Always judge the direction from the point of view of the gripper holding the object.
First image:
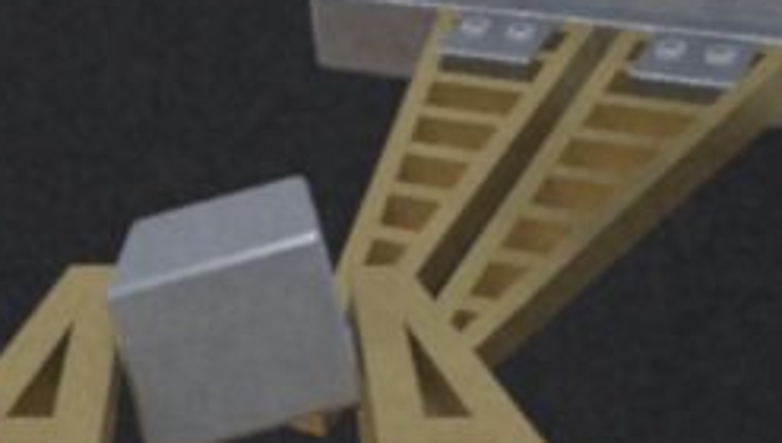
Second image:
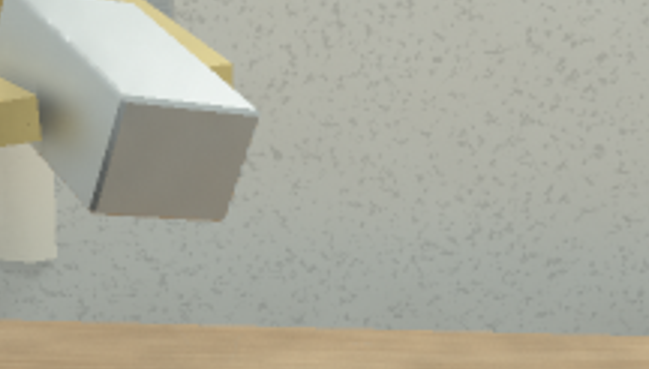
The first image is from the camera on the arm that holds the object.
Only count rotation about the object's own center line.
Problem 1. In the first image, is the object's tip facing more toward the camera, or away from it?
away
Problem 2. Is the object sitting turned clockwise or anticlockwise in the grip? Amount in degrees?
16° anticlockwise
